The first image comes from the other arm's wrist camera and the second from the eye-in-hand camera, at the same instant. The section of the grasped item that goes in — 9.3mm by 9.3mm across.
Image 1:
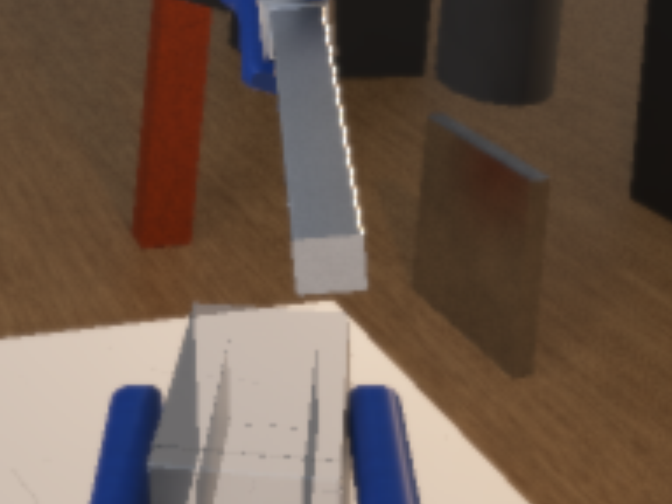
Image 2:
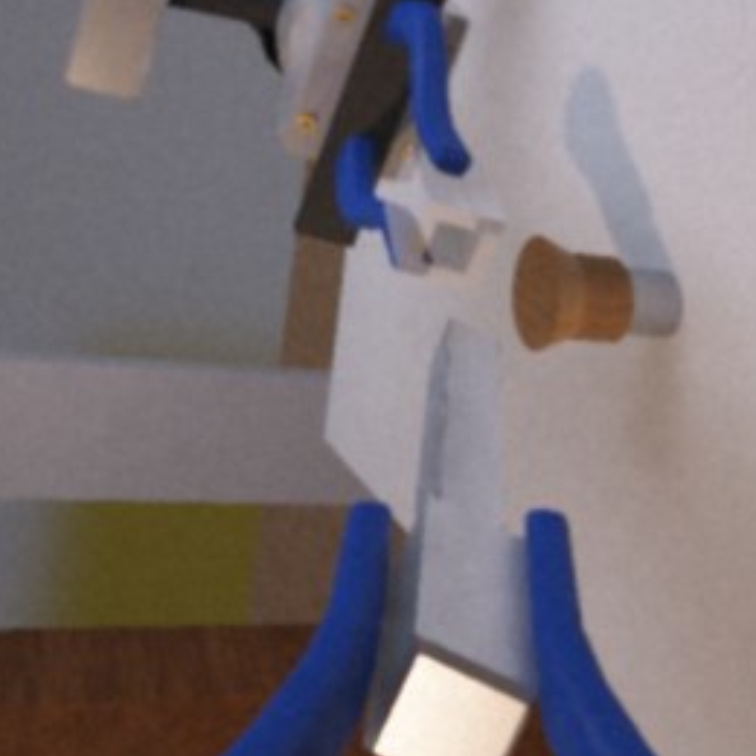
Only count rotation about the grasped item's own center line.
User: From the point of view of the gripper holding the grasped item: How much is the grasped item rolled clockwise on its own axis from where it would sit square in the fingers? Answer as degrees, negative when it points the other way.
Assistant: 23.6

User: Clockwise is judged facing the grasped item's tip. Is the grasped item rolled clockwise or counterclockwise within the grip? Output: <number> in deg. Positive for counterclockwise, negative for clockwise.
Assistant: 23.6
